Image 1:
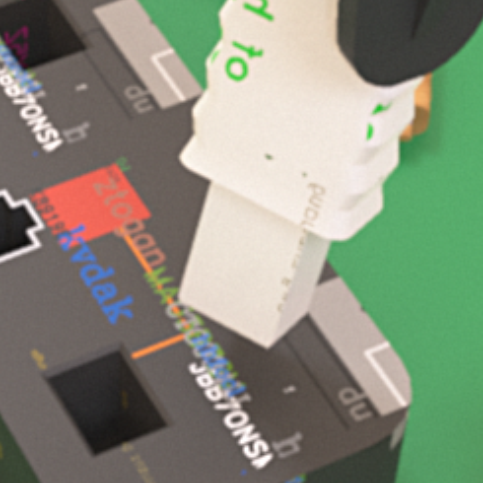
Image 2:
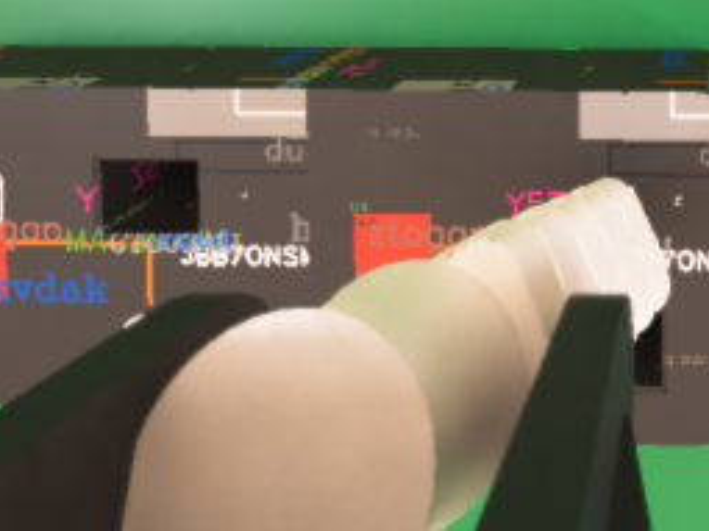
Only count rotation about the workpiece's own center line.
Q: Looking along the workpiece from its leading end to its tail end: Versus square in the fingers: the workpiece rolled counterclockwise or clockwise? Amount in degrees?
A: clockwise, 28.6°
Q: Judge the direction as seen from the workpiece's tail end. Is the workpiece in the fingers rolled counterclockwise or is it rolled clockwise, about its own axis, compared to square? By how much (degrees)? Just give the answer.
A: counterclockwise, 28.6°
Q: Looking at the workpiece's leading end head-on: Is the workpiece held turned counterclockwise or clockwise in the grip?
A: clockwise
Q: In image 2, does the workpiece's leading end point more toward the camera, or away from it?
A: away
